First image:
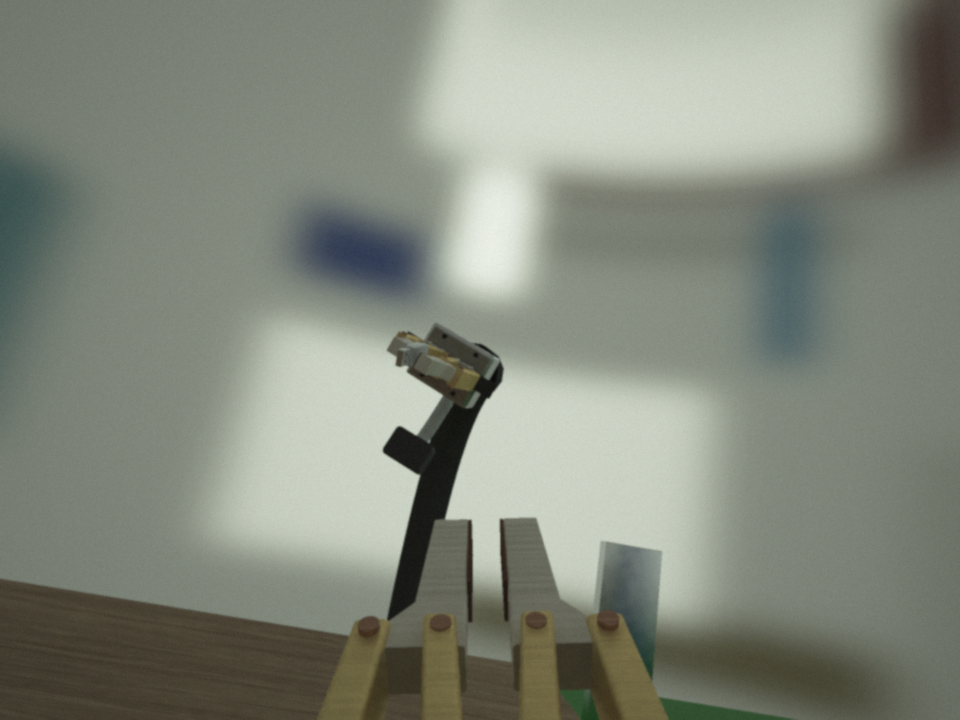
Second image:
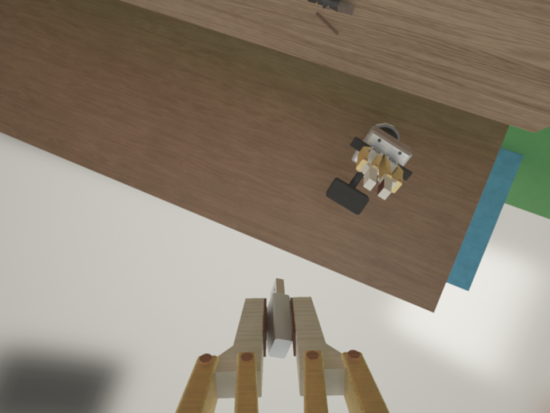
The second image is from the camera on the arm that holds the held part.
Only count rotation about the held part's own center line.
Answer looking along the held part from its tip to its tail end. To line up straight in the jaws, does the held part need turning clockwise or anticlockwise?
clockwise

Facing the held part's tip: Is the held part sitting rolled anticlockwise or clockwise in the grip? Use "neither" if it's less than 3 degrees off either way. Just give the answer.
anticlockwise

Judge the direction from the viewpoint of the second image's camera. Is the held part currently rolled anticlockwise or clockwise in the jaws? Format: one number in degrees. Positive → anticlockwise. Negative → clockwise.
-16.9

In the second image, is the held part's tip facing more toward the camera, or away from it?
away
